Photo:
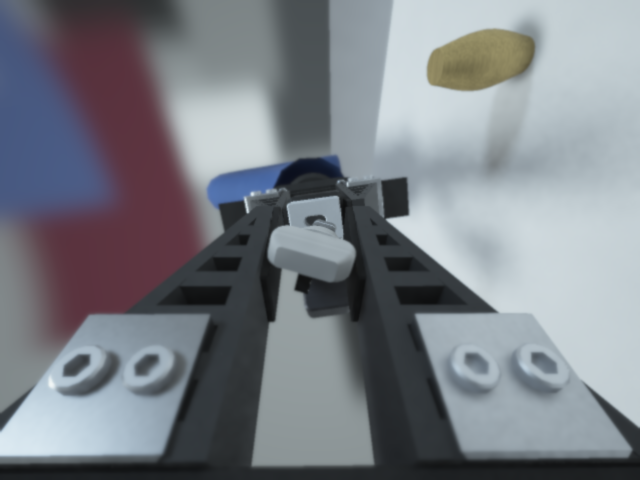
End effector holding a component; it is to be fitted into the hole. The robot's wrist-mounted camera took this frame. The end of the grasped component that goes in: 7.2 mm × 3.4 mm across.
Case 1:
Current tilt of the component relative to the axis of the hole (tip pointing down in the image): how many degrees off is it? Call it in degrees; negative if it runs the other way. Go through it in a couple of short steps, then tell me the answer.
Tip at (325, 226)
30 mm back along its center line: (310, 255)
If it were straight, that would be at (321, 252)
The difference has a component of 3.4 px down in the image
At about 4.77 px/mm, that's 3.4 / 4.77 = 0.7 mm
Its rear end leans asin(0.7 / 30) = 1° that way, so its tip points up in the image
Answer: -1
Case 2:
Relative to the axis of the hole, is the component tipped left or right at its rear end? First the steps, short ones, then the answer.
Tip at (325, 226)
30 mm back along its center line: (310, 255)
If it were straight, that would be at (321, 252)
The difference has a component of 11.5 px left
At about 4.95 px/mm, that's 11.5 / 4.95 = 2.3 mm
Its rear end leans asin(2.3 / 30) = 4° that way, so its tip points right
Answer: Left
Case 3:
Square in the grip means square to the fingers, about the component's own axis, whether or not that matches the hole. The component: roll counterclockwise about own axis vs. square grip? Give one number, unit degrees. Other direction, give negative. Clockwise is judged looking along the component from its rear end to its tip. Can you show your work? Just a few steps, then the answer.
Across its tip, its midline runs from (314, 223) to (336, 229)
Square in the fingers, that would run from (313, 226) to (336, 226)
So it's rolled about 14° clockwise
Answer: -14
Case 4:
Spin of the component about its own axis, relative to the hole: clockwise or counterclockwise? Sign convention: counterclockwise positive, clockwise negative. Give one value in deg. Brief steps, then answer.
Across its tip, its midline runs from (314, 223) to (336, 229)
Matched to the hole, that would run from (313, 227) to (336, 225)
So it's rolled about 22° clockwise
Answer: -22
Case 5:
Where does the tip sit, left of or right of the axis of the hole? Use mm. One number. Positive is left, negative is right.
-3.8
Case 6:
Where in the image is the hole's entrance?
(315, 221)
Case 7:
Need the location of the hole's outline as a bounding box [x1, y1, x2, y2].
[304, 215, 326, 227]
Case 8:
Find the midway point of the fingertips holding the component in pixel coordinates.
(313, 228)
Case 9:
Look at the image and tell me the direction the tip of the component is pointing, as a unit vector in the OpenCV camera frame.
[0.13, -0.26, 0.96]
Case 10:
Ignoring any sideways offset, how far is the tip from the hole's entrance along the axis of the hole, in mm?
Unclear when looking along the axis: roughly 4 to 15 mm. A look from the side would settle it.
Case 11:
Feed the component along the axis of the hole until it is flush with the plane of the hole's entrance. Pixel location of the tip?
(326, 220)
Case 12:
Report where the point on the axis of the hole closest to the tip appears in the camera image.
(313, 227)
